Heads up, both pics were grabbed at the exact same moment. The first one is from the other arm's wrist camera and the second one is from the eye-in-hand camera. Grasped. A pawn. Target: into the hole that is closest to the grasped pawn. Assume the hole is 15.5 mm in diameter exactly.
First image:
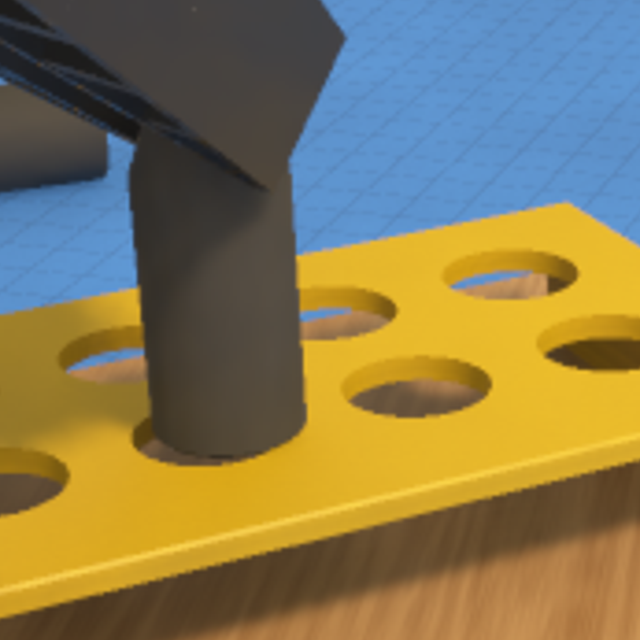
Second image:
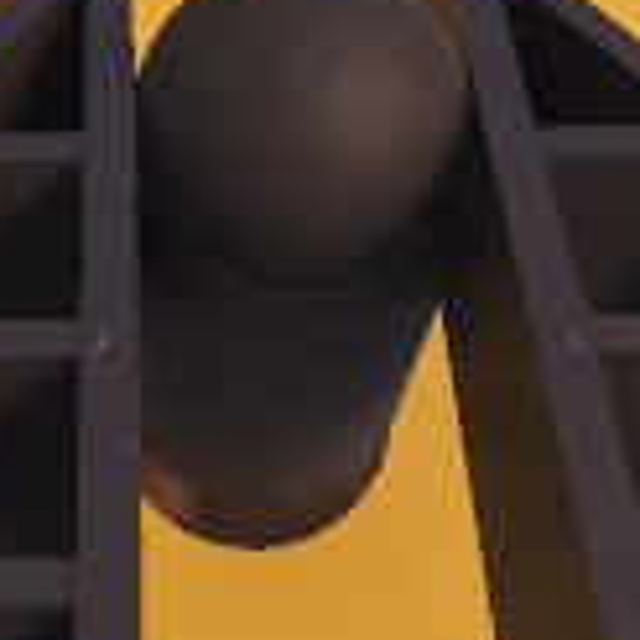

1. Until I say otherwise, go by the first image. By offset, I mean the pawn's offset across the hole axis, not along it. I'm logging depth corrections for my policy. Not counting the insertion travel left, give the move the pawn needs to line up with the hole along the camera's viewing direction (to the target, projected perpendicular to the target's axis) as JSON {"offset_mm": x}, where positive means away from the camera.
{"offset_mm": -0.6}
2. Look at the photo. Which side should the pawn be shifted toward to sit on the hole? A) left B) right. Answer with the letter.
A
